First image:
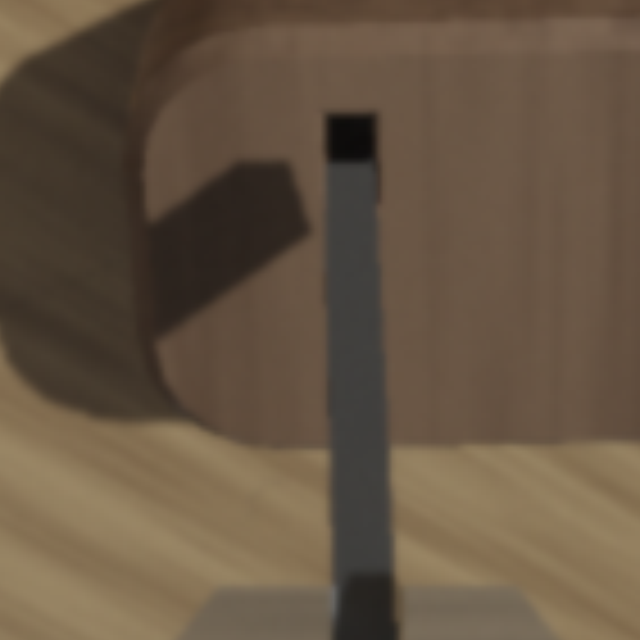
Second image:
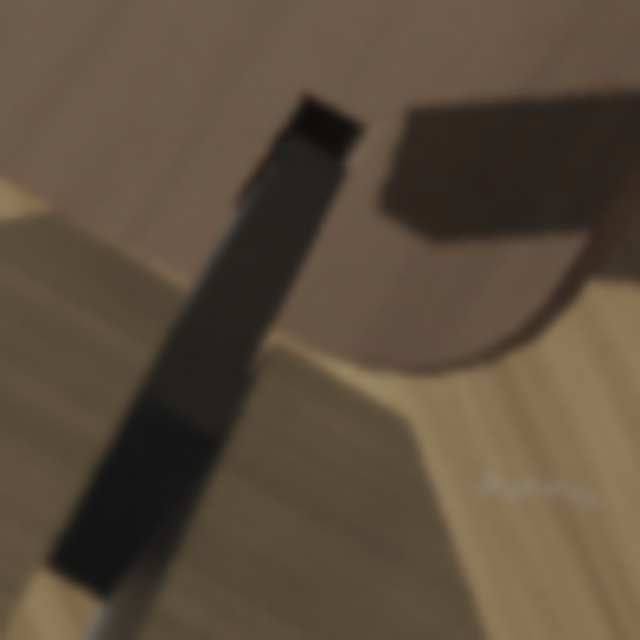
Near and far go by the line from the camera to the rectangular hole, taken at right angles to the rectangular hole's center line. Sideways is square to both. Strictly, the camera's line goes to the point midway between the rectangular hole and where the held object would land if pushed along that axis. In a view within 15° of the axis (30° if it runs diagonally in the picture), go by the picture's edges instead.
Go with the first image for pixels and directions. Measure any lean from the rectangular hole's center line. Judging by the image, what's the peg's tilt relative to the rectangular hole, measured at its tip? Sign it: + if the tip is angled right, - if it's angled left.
-2.1°
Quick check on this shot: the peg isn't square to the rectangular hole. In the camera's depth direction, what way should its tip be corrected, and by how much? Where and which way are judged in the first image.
Away from the camera, 12.9°
